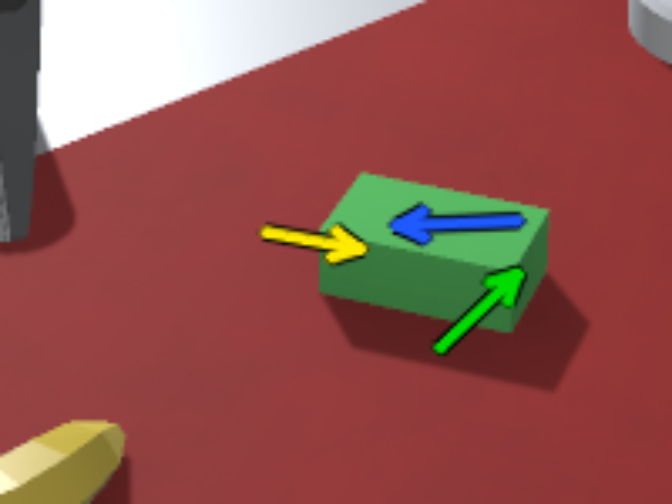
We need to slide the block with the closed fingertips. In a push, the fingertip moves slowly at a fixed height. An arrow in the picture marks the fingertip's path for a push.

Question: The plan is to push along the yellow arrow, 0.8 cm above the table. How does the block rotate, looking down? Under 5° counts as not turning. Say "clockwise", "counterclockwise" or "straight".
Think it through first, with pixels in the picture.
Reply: The push goes from (266, 232) to (359, 249).
In the picture, it goes mostly right.
The center of mass is at (434, 251). Projected to the push's height, it's at (434, 261).
The push's line passes through the center of mass.
Pushing right, through the center of mass, slides it with almost no turn.
Answer: straight
